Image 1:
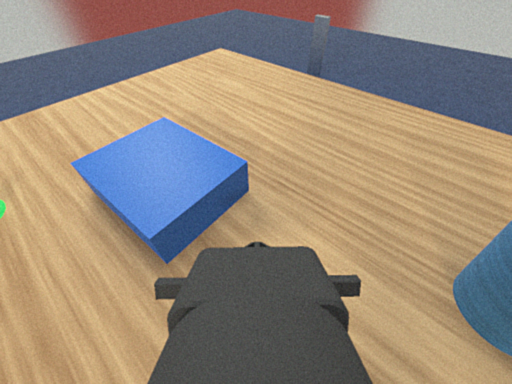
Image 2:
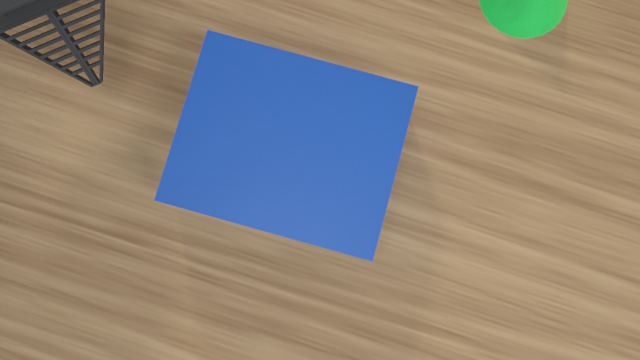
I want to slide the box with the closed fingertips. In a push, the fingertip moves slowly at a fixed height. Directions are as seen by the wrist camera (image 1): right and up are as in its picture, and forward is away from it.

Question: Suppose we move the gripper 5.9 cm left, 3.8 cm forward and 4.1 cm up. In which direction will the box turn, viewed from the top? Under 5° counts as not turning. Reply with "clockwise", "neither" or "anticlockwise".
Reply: neither
